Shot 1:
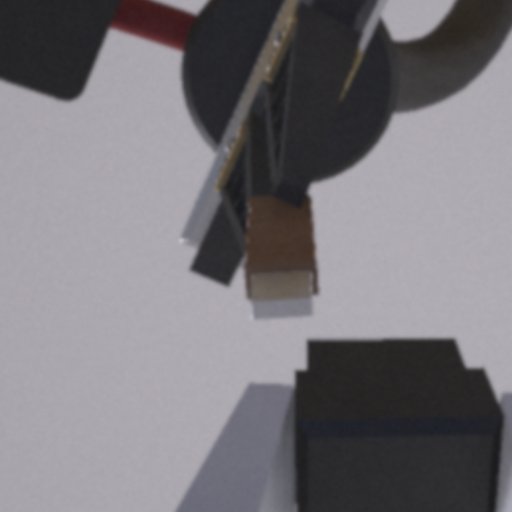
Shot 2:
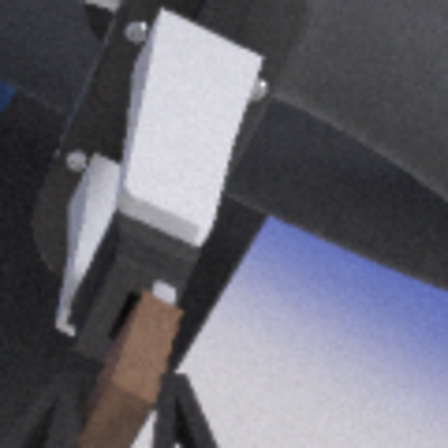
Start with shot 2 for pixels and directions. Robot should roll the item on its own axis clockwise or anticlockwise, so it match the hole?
anticlockwise
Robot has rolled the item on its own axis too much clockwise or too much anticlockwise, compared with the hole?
clockwise
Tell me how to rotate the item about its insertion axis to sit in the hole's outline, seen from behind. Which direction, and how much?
Counterclockwise, 3 degrees
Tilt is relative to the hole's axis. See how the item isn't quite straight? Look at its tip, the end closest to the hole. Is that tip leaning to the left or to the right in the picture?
Right
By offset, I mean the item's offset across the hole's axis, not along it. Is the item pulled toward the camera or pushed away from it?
pulled
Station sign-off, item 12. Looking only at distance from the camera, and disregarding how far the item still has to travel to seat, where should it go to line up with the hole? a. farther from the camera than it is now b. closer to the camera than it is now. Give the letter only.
a
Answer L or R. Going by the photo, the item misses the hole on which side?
R
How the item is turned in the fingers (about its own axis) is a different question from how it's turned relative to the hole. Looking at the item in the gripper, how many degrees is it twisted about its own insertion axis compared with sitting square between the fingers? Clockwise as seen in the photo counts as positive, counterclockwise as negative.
29°
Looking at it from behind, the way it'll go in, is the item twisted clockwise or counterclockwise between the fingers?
clockwise
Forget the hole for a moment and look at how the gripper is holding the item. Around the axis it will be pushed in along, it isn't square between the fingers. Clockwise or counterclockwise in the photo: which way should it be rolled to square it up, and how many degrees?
counterclockwise, 29 degrees
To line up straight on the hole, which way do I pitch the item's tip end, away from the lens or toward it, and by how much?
Toward the lens, 2°
